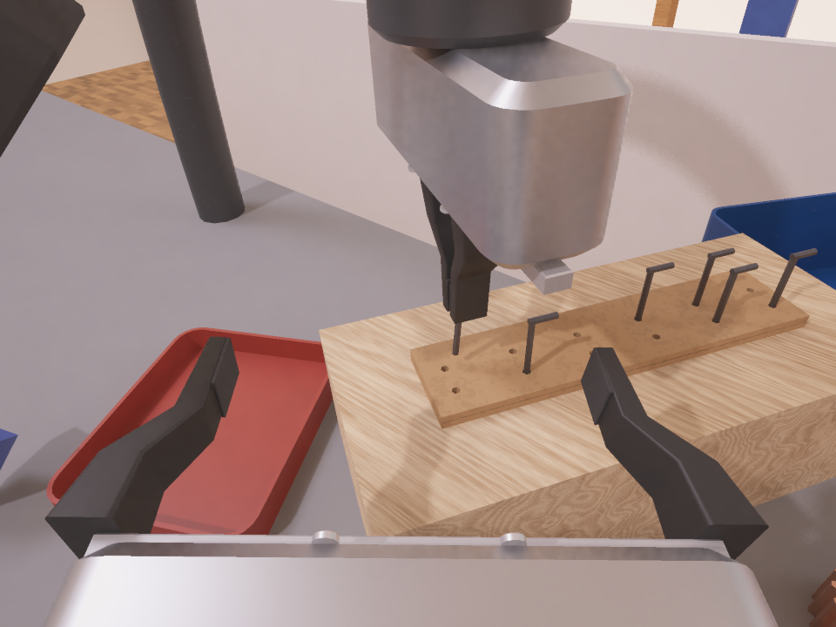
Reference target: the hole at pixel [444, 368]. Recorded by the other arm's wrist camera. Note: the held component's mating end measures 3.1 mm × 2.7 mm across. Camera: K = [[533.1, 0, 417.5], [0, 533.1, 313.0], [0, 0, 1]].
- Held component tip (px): (455, 353)
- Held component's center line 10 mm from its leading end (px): (457, 335)
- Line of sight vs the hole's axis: 46°
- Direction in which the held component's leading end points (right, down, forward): [-0.04, 0.80, 0.60]
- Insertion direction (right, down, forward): [0.05, 0.78, 0.62]
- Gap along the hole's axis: 7.0 mm
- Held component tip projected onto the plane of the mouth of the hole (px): (455, 365)
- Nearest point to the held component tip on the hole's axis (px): (444, 357)

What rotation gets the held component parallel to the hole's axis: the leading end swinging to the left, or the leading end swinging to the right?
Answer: Right

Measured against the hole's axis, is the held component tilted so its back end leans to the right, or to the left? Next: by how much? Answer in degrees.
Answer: 5° right

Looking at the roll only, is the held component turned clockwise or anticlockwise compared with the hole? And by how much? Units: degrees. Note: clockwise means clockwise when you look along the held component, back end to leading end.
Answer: Hard to tell from this view: probably between 7° clockwise and 40° anticlockwise. I'd look again from closer, or from another side.

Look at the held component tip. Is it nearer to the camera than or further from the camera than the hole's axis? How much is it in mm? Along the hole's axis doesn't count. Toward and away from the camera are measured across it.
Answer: 2.0 mm further

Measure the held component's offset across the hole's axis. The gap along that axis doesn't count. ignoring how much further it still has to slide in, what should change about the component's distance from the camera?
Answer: make it closer
